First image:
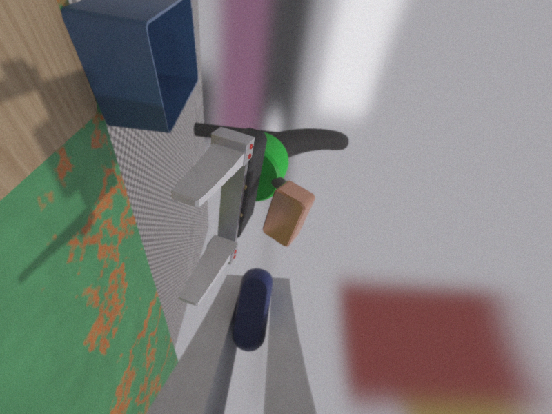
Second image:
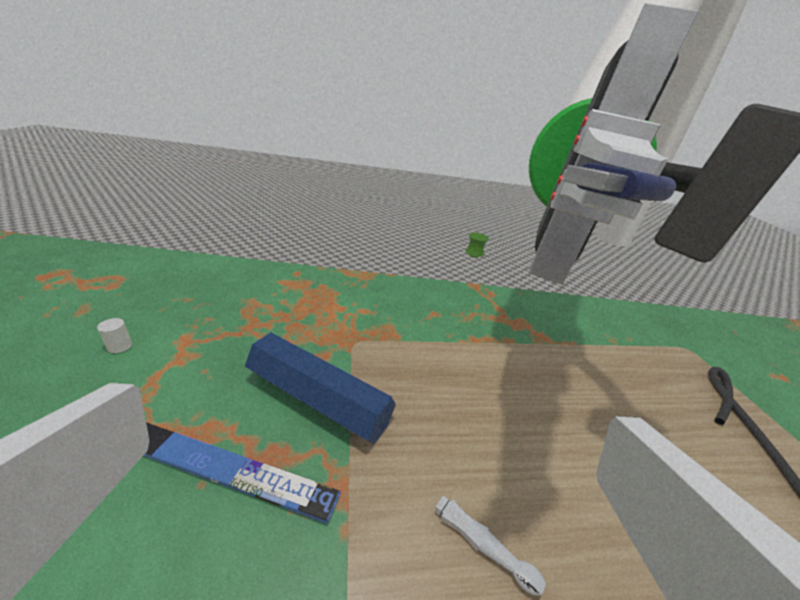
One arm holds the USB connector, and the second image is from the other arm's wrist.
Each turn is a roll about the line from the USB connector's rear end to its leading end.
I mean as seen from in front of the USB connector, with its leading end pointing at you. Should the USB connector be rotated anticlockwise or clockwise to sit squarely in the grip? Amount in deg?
4 deg clockwise
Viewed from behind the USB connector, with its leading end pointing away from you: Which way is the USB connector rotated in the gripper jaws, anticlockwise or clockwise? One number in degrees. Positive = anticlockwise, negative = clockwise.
-4
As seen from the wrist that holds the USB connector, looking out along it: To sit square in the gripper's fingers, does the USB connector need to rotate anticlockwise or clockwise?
anticlockwise
